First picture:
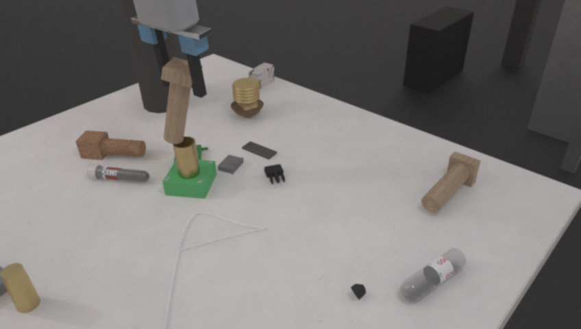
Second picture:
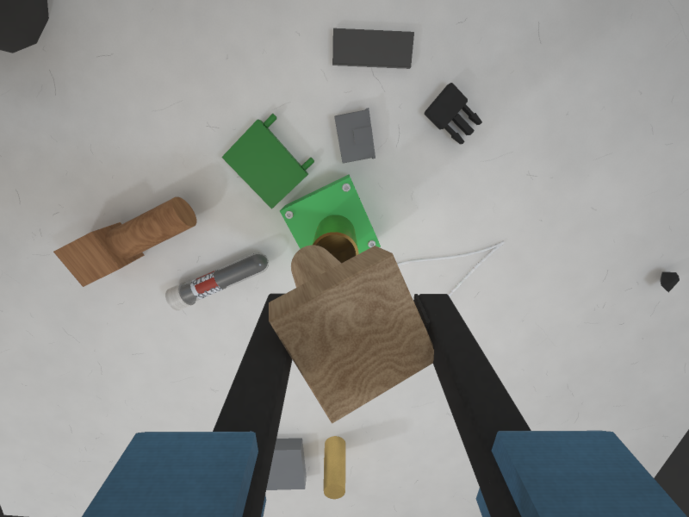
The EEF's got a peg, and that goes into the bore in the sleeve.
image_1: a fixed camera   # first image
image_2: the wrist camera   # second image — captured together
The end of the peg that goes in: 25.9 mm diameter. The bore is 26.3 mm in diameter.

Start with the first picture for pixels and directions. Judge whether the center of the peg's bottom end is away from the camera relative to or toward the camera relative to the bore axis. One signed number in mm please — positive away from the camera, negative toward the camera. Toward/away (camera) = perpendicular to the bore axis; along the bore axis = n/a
6.8
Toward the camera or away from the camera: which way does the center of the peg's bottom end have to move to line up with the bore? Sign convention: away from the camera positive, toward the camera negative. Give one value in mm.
-6.8
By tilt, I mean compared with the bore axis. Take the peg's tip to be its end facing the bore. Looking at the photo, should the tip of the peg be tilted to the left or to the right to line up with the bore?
To the right.
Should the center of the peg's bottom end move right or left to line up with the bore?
right
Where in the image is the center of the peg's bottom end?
(173, 139)
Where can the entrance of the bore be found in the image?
(184, 142)
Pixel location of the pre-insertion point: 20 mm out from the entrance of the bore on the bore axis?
(181, 129)
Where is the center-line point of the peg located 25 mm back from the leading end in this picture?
(175, 123)
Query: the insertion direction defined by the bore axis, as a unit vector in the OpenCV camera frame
[0.02, 0.82, 0.57]
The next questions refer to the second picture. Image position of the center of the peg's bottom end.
(312, 265)
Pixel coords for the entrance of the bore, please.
(334, 255)
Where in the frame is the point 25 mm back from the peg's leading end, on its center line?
(318, 275)
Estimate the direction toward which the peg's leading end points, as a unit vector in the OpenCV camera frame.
[-0.23, -0.20, 0.95]
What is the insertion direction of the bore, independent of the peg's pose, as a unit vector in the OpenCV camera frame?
[-0.01, -0.36, 0.93]
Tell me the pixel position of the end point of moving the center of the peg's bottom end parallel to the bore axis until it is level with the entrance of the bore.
(312, 264)
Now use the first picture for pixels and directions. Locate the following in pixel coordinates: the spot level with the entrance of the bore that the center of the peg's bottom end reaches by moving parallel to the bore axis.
(173, 141)
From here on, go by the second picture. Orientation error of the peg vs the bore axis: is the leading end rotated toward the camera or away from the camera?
away
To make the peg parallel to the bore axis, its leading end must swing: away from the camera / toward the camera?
toward
